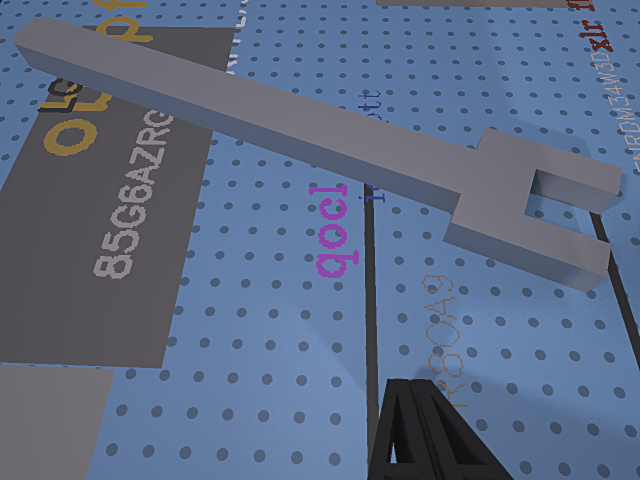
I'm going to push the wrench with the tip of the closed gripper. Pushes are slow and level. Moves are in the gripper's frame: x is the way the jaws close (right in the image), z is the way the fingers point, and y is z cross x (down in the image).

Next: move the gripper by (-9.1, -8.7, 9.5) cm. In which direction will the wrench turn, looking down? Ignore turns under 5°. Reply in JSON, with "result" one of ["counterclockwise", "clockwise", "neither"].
{"result": "clockwise"}

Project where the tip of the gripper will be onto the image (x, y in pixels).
(145, 48)

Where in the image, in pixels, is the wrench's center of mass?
(300, 128)
